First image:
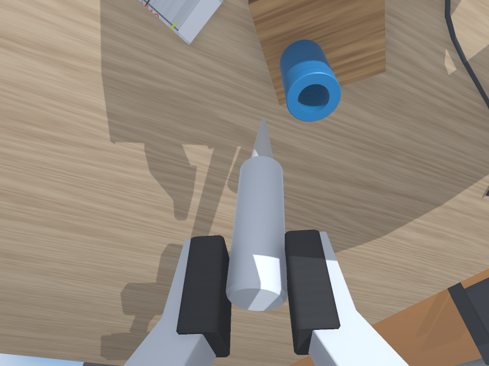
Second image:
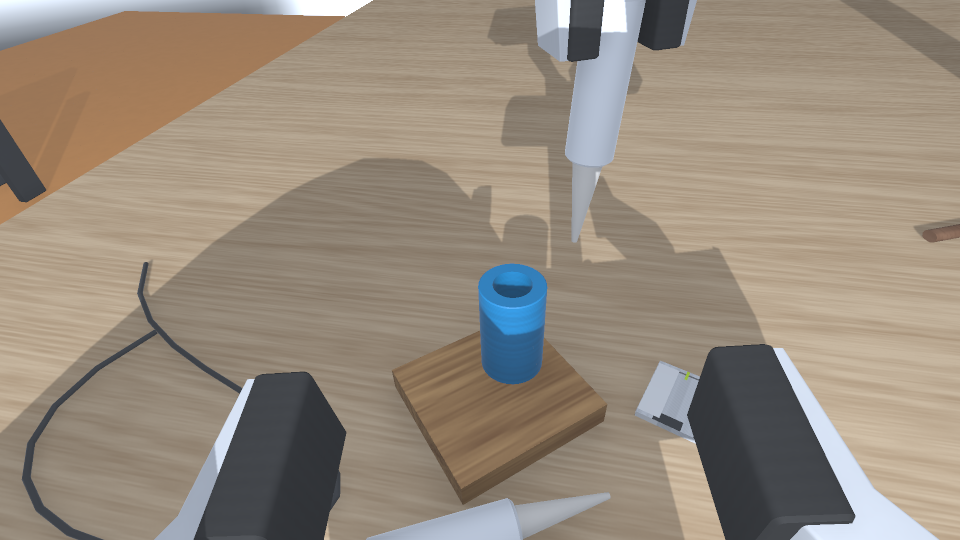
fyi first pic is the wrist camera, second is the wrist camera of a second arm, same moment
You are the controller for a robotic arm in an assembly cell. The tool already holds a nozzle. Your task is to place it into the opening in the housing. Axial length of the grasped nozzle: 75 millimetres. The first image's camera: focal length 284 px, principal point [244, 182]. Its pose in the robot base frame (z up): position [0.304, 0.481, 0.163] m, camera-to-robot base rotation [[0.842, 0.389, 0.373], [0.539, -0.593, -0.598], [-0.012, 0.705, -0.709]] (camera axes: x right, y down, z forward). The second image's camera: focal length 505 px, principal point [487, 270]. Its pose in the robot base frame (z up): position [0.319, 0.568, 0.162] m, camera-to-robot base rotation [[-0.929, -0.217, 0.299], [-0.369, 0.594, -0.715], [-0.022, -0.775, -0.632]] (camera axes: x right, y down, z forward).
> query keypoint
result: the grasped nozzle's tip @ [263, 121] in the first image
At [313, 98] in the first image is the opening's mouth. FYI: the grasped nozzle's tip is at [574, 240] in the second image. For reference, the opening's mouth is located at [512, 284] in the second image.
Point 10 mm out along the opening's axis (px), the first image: [317, 111]
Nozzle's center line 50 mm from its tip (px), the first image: [259, 216]
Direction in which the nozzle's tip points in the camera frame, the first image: [0.07, -0.71, 0.70]
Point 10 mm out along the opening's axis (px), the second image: [512, 261]
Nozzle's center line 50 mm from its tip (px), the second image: [599, 92]
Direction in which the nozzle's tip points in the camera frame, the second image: [-0.03, 0.78, 0.62]
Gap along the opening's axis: 12.0 mm
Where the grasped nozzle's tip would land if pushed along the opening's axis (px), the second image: [571, 268]
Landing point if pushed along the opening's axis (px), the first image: [262, 106]

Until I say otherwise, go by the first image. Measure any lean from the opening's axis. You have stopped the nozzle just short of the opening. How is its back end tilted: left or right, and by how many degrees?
Left, 3°

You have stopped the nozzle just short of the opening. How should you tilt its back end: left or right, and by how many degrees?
Right, 3°
